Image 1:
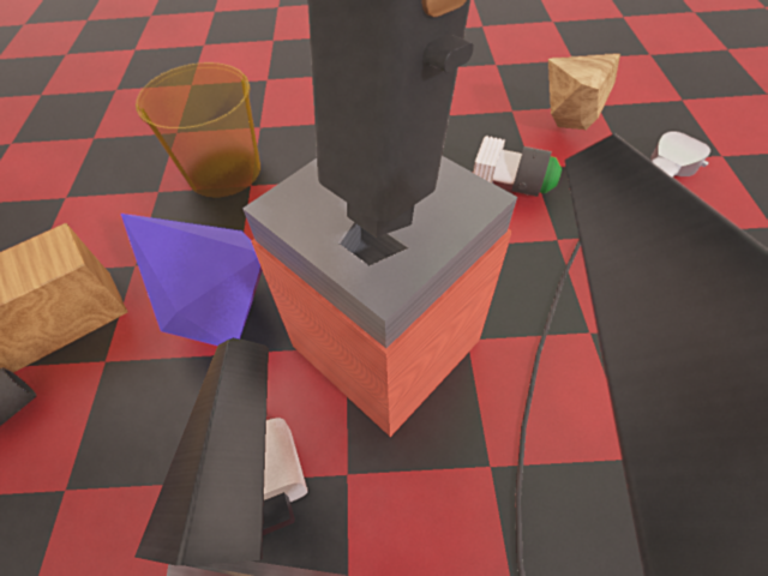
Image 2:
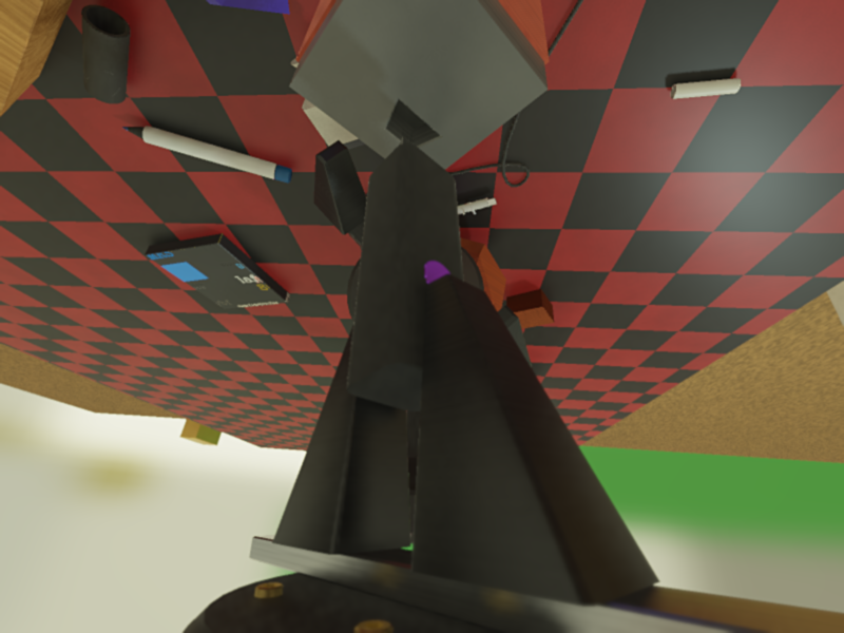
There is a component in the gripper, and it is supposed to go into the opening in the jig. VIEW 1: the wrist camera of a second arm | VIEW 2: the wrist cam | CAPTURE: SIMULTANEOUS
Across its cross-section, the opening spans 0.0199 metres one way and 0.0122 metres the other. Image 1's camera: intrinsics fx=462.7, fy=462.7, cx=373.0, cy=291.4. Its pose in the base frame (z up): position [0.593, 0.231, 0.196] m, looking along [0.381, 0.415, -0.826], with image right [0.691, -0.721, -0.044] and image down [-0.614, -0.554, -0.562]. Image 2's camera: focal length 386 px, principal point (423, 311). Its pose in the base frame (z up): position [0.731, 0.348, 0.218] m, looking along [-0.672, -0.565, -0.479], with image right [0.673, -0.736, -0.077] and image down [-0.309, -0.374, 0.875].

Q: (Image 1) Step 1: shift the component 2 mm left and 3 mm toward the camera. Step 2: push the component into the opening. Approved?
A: No. That move goes the wrong way. Swing the component's back end 5° left and 5° toward the camera, pivoting on its leading end. Move the component 2 mm left and 3 mm away from the camera. Then guide it straight in.
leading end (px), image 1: (374, 219)
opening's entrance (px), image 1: (368, 241)
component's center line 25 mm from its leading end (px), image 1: (380, 135)
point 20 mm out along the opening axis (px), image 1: (364, 190)
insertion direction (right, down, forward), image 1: [0.04, 0.56, 0.83]
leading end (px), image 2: (412, 159)
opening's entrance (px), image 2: (408, 129)
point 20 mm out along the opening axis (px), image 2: (403, 168)
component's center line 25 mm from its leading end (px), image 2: (411, 208)
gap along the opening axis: 12 mm
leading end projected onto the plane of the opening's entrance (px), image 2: (415, 136)
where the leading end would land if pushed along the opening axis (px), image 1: (376, 248)

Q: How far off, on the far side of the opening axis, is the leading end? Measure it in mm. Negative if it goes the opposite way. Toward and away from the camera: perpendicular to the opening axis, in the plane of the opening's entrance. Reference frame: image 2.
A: +2
